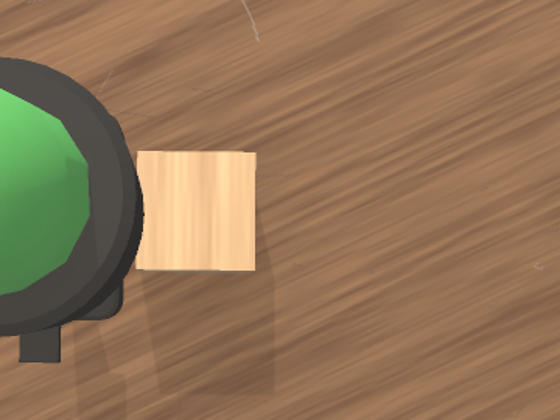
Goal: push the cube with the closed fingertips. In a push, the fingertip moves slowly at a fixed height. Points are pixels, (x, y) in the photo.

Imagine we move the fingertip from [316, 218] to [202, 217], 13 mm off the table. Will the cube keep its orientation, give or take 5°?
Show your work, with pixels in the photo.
In the photo, it goes mostly left.
The center of mass is at [195, 214].
The push's line passes through the center of mass.
Pushing left, through the center of mass, slides it with almost no turn.
Answer: Yes
